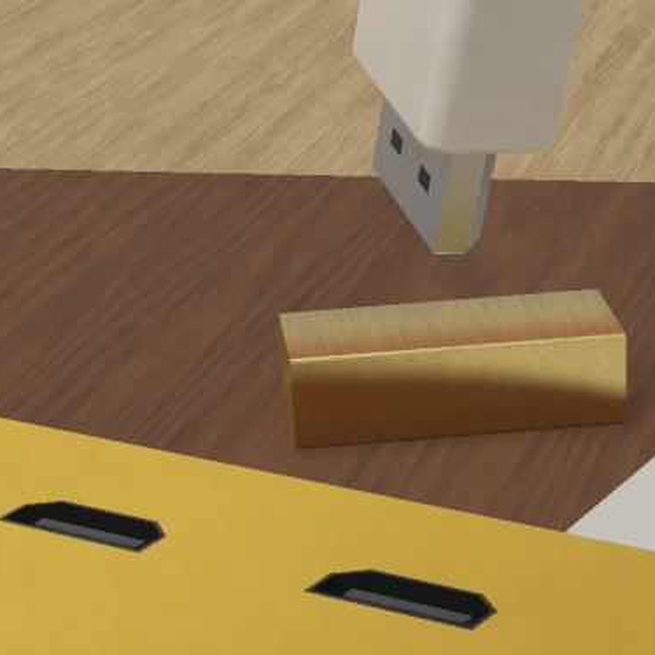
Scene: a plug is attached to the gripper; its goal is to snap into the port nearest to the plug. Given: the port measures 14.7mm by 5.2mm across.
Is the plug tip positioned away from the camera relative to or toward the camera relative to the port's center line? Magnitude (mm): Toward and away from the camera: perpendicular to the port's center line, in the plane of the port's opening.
Away, 3.8 mm

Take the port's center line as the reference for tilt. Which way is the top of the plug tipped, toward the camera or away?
toward

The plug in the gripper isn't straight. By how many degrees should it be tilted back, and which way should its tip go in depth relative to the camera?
10°, tip toward the camera

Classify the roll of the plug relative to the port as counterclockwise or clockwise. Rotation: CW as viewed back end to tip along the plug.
Clockwise

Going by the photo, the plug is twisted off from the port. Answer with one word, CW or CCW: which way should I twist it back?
CCW

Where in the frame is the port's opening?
(406, 596)

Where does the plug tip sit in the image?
(428, 210)

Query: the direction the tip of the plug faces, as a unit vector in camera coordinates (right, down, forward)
[-0.14, 0.83, 0.54]

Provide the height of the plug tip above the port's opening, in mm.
30.2 mm

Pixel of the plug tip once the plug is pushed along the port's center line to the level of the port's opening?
(441, 575)

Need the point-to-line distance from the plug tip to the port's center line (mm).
4.7 mm
